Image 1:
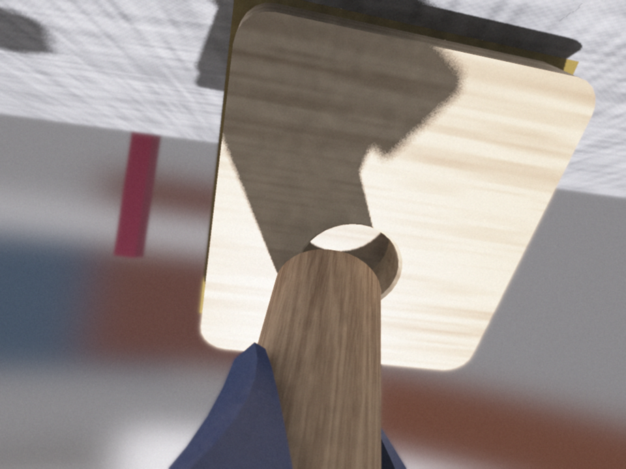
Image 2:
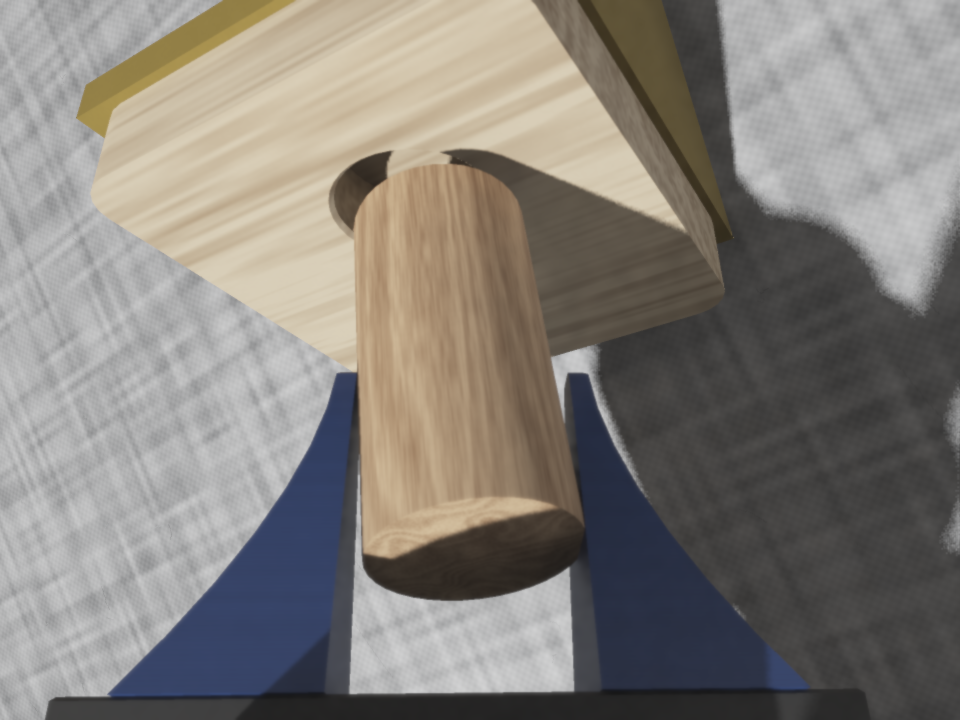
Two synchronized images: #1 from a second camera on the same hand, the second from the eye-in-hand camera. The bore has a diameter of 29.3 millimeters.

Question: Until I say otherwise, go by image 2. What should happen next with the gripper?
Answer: Tilt the grasped cylinder's back end 5 degrees left and 10 degrees away from the camera, pivoting on its tip. Shift the grasped cylinder 4 mm left and 6 mm away from the camera. Then slide it straight in.
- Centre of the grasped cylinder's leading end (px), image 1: [327, 292]
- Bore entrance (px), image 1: [349, 269]
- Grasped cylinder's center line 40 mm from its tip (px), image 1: [309, 420]
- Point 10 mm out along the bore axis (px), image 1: [353, 291]
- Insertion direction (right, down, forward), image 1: [-0.07, -0.51, 0.86]
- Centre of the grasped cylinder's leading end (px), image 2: [439, 231]
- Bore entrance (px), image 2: [414, 208]
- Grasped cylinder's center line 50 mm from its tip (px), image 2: [467, 483]
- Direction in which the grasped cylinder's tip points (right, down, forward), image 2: [-0.11, -0.78, 0.62]
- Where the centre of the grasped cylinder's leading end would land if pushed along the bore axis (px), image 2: [439, 188]
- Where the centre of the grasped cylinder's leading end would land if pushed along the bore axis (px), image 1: [324, 272]

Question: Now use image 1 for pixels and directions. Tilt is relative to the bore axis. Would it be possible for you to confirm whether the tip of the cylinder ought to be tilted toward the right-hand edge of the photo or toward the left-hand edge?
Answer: It ought to be tilted toward the left-hand edge.
